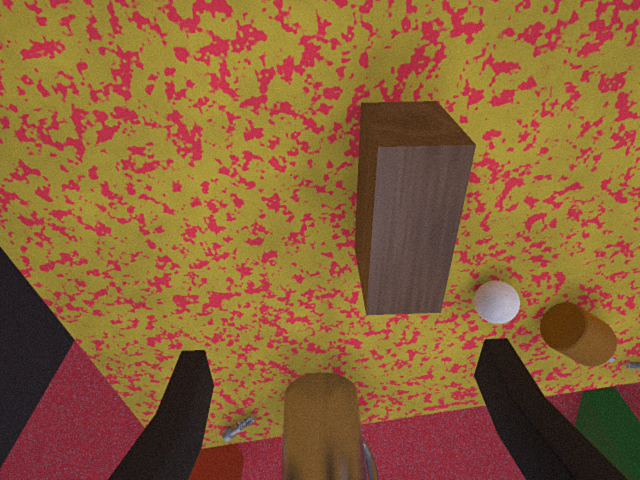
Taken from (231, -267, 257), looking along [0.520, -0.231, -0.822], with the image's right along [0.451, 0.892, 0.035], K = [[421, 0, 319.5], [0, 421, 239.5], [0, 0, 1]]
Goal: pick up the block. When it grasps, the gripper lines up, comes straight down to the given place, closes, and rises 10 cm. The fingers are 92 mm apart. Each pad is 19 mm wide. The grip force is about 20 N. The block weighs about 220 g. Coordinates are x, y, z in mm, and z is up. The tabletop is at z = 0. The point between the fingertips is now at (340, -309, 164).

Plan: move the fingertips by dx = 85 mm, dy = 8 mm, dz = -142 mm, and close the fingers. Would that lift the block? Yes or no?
Yes

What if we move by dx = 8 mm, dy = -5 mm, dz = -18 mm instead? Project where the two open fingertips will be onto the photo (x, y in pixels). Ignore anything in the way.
(220, 345) and (456, 336)

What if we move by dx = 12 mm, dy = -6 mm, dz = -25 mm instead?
(226, 339) and (450, 331)

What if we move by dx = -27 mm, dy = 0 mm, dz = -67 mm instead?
(201, 208) and (410, 201)

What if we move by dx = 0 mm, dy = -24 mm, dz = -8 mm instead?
(159, 371) and (407, 361)

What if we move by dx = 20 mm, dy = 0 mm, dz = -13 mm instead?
(245, 370) and (480, 361)

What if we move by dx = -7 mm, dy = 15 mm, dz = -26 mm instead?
(245, 289) and (489, 281)
